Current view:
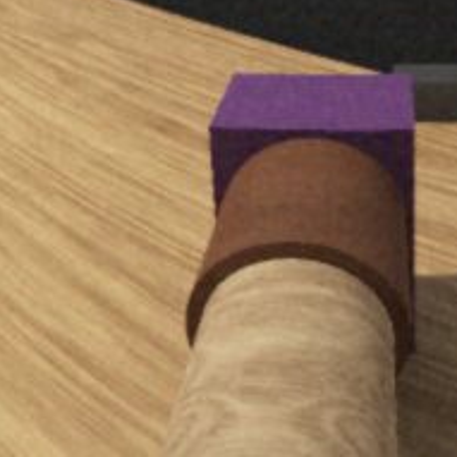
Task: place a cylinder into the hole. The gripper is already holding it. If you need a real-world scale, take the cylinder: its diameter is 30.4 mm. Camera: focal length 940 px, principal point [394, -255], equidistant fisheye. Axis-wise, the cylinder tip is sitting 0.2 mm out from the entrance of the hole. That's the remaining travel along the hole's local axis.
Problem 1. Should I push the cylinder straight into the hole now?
Yes. It's lined up and straight, so guide it straight in.
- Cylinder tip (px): [297, 336]
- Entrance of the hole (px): [297, 335]
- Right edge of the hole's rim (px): [393, 347]
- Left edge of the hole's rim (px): [202, 319]
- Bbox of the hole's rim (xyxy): [202, 257, 393, 404]
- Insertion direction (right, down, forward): [-0.01, 0.01, 1.00]
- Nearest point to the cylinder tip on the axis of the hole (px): [297, 335]
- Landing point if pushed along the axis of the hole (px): [297, 335]
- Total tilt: 0 degrees
